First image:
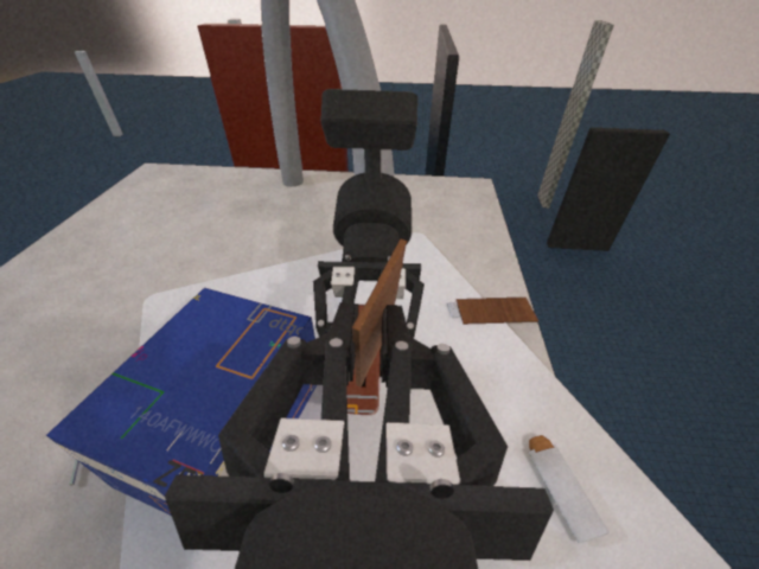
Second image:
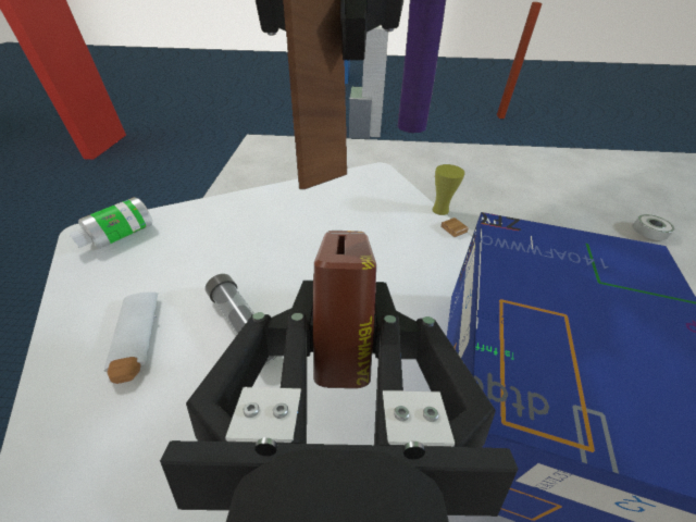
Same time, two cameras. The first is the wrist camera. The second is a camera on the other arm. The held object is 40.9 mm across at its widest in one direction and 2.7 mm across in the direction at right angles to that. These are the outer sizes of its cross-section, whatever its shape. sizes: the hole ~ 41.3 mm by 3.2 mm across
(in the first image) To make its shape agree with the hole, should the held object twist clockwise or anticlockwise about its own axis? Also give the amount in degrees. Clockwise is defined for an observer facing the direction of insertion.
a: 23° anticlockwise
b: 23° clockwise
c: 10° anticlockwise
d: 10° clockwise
a

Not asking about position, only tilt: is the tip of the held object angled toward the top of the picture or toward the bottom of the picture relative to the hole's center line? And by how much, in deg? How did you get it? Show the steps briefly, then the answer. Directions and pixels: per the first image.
Tip at (374, 353)
50 mm back along its center line: (377, 321)
If it were straight, that would be at (370, 335)
The difference has a component of 13.8 px toward the top of the picture
At about 2.16 px/mm, that's 13.8 / 2.16 = 6.4 mm
Its tail end leans asin(6.4 / 50) = 7° that way, so its tip points toward the bottom of the picture
=> down, 7°

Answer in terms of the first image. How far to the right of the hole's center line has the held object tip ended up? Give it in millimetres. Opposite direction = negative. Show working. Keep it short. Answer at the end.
Tip at (374, 353), hole at (364, 354)
Gap along the axis ≈ 26.6 mm
Pushed straight in, it lands at (375, 360)
Its miss has a component of 11.2 px to the right
Scale that way ≈ 1.54 px/mm
Offset = 11.2 / 1.54 = 7.3 mm
=> 7.3

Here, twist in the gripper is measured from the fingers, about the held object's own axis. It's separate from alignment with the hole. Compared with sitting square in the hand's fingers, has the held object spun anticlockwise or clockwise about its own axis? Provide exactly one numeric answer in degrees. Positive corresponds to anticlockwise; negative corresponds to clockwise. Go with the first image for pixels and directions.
-23

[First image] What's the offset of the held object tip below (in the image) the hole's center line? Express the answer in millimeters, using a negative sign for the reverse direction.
4.2

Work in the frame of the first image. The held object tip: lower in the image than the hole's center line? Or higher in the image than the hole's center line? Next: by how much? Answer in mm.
lower, 4.2 mm

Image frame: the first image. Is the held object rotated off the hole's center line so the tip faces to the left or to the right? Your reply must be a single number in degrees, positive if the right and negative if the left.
-3

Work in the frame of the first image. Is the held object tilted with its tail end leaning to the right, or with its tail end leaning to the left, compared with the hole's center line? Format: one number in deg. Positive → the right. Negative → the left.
3

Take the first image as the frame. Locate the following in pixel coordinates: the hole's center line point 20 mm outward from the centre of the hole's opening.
(362, 348)

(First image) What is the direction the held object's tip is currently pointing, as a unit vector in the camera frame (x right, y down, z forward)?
[-0.04, 0.46, 0.89]

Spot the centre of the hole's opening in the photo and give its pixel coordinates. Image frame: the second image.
(341, 243)

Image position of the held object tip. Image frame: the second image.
(325, 181)

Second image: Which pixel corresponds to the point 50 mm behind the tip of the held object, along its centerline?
(319, 48)

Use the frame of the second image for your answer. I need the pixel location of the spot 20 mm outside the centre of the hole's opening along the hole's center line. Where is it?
(342, 197)

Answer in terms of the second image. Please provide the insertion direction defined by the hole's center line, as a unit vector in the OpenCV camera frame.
[-0.03, 0.97, 0.26]

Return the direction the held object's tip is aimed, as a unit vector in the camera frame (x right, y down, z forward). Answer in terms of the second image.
[0.03, 0.93, 0.38]

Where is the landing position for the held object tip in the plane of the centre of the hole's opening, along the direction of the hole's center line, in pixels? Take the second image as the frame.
(325, 241)

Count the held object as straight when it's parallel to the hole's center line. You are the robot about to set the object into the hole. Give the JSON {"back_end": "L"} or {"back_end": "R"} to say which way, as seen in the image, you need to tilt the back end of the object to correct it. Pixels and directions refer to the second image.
{"back_end": "R"}
